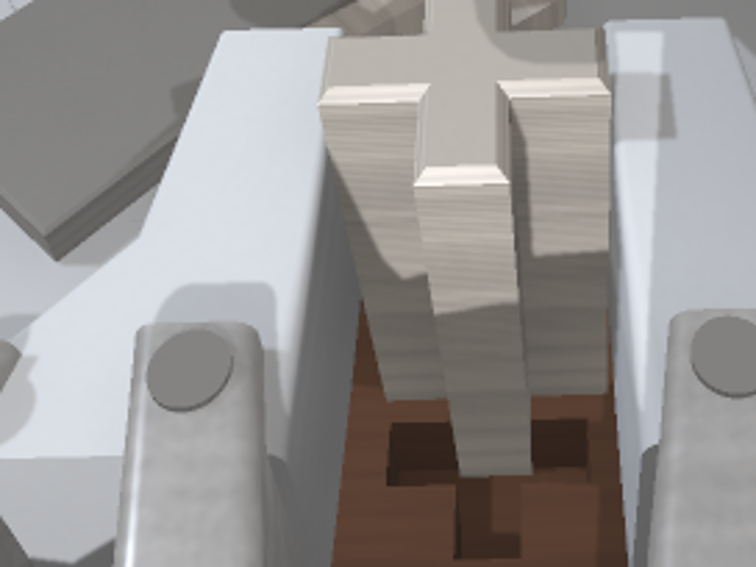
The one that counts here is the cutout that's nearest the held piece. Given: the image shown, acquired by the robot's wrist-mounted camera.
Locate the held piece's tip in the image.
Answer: [497, 369]
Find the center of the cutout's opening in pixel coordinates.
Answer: [488, 451]
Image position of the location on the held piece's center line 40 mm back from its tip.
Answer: [465, 73]
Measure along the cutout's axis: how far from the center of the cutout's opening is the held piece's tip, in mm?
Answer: 14.1 mm
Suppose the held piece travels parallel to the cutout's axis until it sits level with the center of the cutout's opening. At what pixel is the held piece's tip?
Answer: [502, 445]
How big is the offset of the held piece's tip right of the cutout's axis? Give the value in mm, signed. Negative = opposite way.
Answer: +1.4
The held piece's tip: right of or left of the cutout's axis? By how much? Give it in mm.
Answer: Right, 1.4 mm
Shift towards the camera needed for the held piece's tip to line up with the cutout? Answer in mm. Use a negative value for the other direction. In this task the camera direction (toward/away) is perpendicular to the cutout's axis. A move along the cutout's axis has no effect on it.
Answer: +0.4
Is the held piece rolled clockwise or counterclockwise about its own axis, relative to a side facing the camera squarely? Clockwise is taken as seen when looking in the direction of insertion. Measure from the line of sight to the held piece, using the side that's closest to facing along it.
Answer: Clockwise
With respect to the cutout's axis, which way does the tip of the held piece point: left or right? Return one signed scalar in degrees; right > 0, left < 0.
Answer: +1
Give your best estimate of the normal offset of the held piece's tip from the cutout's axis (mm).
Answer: 1.4 mm
